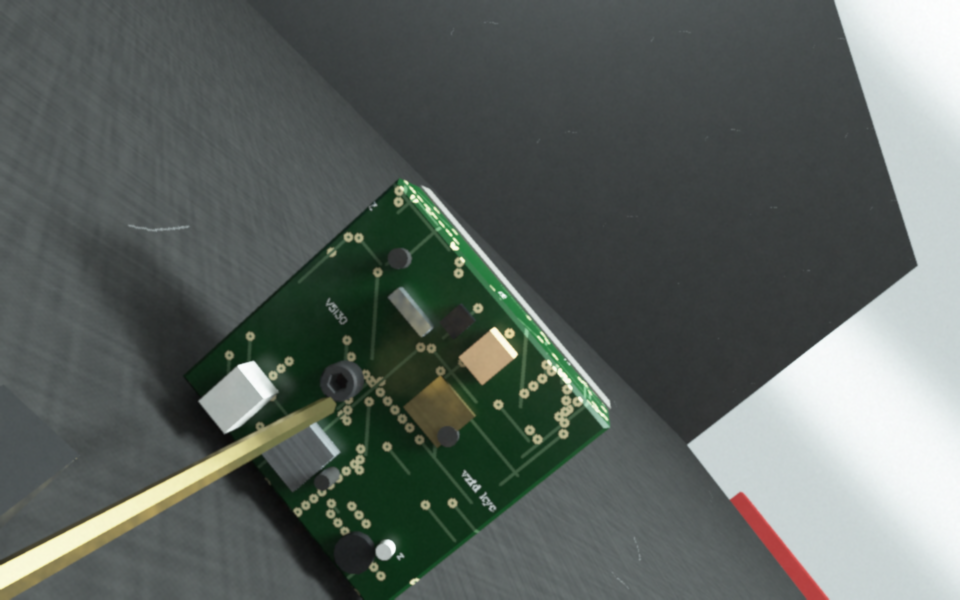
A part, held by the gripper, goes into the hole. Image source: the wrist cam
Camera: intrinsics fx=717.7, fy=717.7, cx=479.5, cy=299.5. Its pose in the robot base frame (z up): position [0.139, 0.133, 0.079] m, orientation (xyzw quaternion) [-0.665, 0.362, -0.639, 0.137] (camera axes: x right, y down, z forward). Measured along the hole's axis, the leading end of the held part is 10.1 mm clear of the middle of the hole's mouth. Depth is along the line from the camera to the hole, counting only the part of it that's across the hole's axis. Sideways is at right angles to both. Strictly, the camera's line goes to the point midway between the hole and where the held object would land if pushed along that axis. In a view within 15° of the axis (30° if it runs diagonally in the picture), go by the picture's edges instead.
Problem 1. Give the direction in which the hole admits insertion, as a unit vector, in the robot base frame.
[0.94, -0.34, 0.00]
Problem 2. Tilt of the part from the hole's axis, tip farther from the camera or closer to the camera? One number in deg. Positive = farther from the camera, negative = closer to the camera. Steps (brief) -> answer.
If it were straight, the part would be seen about 23° from end-on
It's seen about 23° from end-on
Its back end leans 23 - 23 = 0°
Answer: 0
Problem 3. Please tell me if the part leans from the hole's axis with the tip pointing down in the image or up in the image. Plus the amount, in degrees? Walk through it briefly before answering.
Tip at (328, 405)
50 mm back along its center line: (146, 503)
If it were straight, that would be at (146, 503)
The difference has a component of 0.0 px up in the image
At about 10.12 px/mm, that's 0.0 / 10.12 = 0.0 mm
Its back end leans asin(0.0 / 50) = 0° that way
Answer: 0°
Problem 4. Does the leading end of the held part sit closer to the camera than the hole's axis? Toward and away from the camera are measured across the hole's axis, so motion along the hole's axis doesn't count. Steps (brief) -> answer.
Tip at (328, 405), hole at (337, 383)
Gap along the axis ≈ 10.1 mm
Pushed straight in, it lands at (348, 394)
Its miss has a component of 4.3 px closer to the camera
Scale that way ≈ 5.24 px/mm
Offset = 4.3 / 5.24 = 0.8 mm
Answer: yes
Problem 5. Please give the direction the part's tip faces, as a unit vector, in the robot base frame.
[0.94, -0.34, 0.00]
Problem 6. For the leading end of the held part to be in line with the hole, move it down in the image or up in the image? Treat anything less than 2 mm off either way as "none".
up
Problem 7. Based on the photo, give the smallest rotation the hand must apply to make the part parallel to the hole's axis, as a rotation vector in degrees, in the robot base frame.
[0, 0, 0]
